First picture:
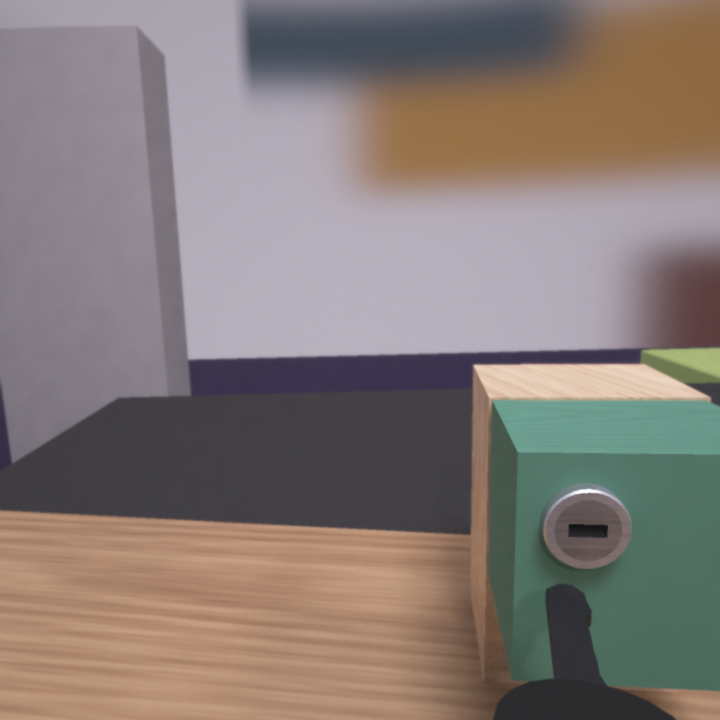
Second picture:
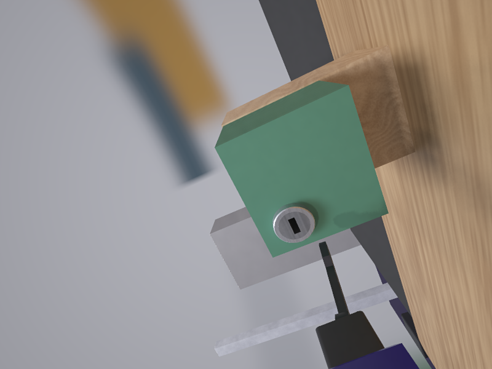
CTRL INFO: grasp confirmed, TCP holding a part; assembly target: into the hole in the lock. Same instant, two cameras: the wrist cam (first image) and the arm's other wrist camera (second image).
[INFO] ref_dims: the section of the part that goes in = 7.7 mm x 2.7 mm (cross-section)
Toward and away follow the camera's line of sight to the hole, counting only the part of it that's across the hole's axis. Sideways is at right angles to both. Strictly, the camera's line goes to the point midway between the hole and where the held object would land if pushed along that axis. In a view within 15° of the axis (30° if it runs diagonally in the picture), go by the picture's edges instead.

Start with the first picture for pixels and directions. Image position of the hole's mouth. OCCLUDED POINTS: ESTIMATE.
(587, 530)
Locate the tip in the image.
(565, 590)
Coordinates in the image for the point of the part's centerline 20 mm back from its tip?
(576, 648)
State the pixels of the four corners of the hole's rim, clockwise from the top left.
(568, 523), (608, 524), (607, 538), (568, 537)
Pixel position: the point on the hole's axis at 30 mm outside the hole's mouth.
(641, 619)
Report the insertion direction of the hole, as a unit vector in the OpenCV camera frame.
[0.10, -0.19, 0.98]
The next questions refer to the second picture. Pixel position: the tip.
(322, 244)
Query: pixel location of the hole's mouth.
(294, 225)
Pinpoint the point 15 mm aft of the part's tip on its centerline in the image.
(332, 275)
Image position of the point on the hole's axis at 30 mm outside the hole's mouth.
(309, 274)
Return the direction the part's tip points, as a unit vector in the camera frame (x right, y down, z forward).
[0.01, -0.53, 0.85]
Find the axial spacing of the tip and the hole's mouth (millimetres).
10
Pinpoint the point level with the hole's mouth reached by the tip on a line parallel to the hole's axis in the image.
(317, 230)
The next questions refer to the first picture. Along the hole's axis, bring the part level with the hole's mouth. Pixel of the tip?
(554, 564)
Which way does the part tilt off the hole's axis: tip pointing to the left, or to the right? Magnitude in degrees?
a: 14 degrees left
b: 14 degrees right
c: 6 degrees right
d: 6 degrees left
c
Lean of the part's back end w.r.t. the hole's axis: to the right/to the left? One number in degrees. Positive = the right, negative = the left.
-6
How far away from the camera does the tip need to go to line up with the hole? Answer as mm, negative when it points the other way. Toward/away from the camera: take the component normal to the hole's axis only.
-4
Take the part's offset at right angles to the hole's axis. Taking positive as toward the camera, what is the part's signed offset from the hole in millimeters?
-4 mm
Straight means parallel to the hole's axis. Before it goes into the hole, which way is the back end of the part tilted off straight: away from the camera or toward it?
The back end is tilted 9° toward the camera.
